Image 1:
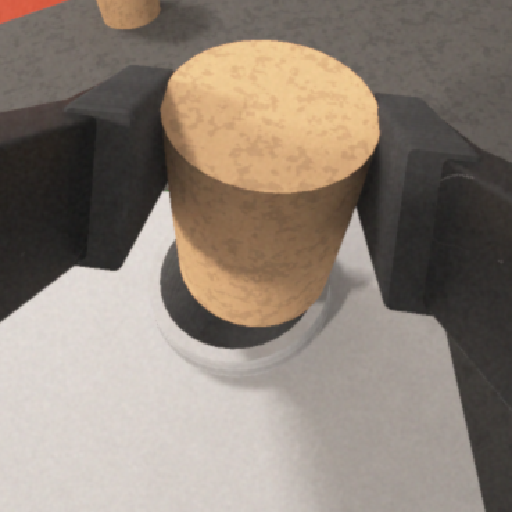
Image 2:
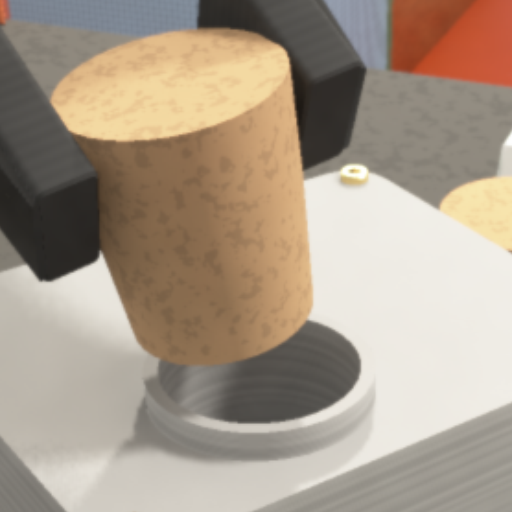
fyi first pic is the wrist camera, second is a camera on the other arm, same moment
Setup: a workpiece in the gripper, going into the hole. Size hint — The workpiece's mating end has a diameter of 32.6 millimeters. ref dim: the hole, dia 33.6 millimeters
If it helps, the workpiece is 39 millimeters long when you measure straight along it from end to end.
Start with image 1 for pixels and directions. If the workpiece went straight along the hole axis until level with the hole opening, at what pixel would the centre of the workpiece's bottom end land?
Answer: (258, 284)

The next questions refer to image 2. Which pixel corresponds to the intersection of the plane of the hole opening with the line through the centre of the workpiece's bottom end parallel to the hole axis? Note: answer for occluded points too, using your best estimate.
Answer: (226, 365)

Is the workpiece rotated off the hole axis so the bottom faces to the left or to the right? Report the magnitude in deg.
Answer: right, 8°

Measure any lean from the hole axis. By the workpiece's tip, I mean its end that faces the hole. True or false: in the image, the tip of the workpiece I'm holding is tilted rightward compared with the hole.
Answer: True

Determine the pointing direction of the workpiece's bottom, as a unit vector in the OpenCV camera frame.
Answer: [0.14, 0.74, 0.65]

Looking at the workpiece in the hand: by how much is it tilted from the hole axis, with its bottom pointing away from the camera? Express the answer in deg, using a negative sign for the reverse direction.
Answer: 3

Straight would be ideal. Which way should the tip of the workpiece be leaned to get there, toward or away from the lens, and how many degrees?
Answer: Toward the lens, 3°

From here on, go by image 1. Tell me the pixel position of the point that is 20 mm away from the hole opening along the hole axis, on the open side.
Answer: (228, 207)

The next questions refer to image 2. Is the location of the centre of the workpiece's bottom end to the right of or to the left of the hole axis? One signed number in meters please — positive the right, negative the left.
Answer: -0.005

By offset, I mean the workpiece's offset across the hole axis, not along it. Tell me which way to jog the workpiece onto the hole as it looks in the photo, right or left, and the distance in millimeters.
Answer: Right, 5 millimeters

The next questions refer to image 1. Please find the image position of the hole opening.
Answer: (238, 269)

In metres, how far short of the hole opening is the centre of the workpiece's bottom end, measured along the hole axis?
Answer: 0.010 m

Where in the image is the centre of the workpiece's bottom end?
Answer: (254, 253)

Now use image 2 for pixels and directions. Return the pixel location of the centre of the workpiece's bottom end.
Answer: (223, 310)

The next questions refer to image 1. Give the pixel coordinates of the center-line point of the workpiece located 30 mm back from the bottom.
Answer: (265, 146)

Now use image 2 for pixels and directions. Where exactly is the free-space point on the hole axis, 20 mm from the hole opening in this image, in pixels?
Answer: (254, 257)

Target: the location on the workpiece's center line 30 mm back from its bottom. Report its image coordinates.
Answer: (183, 141)

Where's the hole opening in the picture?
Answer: (259, 365)

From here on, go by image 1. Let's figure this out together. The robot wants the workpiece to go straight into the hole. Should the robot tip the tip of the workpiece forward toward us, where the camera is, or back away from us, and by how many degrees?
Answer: Forward toward us, 3 degrees.

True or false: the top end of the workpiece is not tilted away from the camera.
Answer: True
